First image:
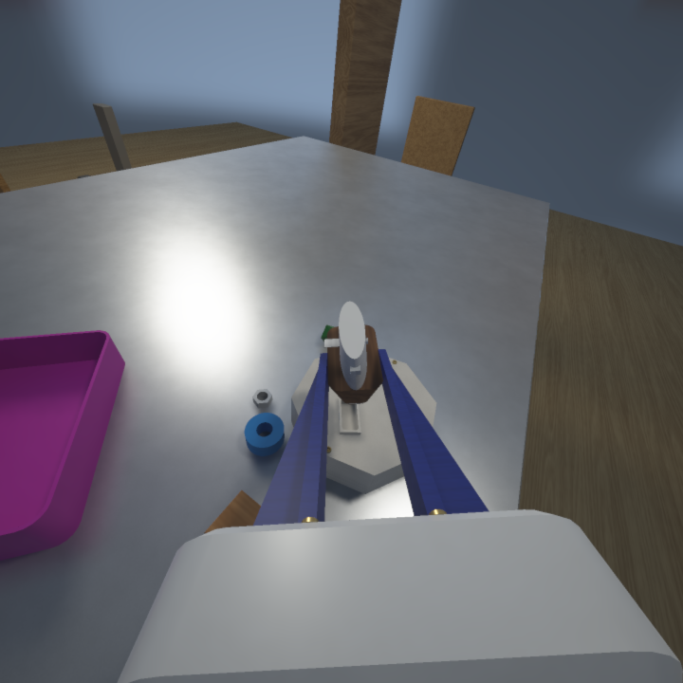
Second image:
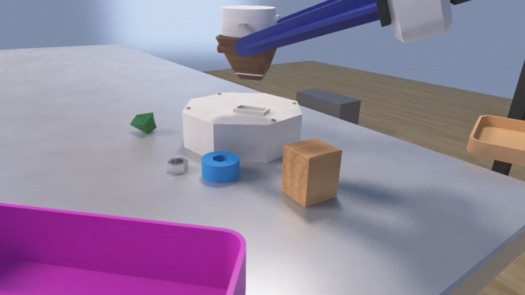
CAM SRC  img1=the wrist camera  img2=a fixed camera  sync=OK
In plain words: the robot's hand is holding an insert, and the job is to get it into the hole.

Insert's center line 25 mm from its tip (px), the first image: [353, 370]
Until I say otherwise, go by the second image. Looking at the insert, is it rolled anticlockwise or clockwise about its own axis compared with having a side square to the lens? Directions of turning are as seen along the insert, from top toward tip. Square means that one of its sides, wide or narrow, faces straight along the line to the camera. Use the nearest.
Clockwise
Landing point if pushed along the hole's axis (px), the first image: [349, 413]
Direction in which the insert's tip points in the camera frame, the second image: [0.06, 0.85, 0.52]
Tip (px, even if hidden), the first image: [354, 391]
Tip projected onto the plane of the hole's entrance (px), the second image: [251, 108]
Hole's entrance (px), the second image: [251, 108]
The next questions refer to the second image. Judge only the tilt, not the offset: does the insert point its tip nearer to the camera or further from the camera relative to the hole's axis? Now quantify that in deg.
Further, 9°
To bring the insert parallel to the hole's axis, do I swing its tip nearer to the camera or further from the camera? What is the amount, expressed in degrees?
Nearer, 9°
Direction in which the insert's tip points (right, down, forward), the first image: [0.06, 0.71, 0.70]
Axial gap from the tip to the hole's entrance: 31 mm
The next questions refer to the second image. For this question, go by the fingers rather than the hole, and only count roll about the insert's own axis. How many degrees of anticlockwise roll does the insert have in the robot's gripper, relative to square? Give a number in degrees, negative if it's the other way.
0
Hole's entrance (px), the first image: [349, 413]
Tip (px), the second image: [251, 77]
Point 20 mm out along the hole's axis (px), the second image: [251, 88]
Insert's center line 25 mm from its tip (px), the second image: [250, 52]
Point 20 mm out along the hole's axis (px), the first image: [353, 399]
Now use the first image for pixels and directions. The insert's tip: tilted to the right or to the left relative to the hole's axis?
Right
